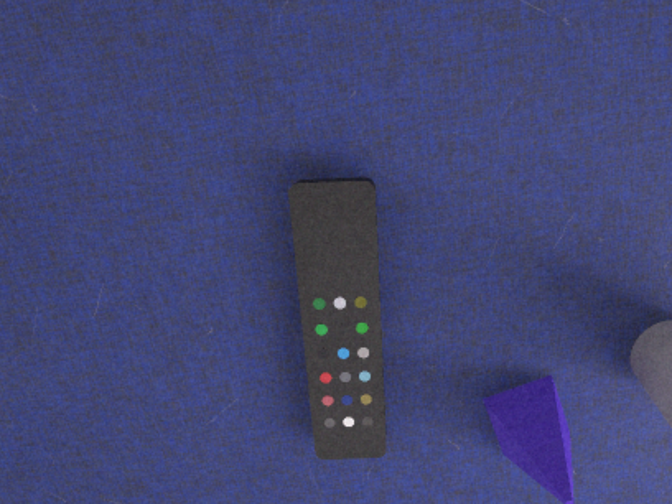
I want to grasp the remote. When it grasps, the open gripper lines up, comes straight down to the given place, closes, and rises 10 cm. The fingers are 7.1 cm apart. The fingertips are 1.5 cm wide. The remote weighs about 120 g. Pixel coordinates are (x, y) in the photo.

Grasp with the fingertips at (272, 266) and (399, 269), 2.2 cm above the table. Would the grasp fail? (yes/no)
yes
